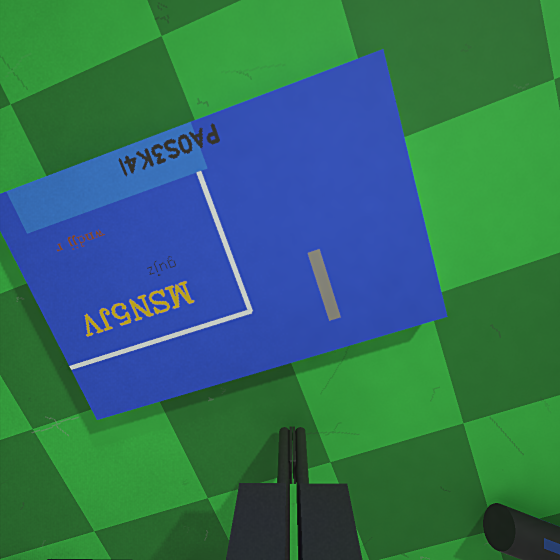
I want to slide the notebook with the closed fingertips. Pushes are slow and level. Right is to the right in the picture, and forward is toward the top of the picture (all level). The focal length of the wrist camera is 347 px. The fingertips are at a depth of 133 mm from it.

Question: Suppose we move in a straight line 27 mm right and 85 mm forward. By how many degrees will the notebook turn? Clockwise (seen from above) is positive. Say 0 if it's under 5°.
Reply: -29

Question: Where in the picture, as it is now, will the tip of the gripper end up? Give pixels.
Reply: (377, 210)
